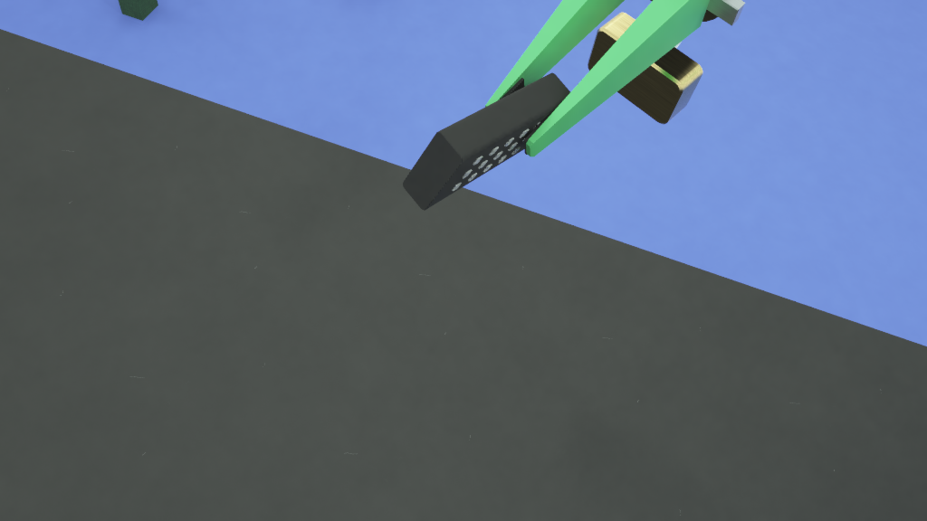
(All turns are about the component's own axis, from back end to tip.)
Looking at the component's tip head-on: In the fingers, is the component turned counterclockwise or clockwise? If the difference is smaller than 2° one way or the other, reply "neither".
Clockwise

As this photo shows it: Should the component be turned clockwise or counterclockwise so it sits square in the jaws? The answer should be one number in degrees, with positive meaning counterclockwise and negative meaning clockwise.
14
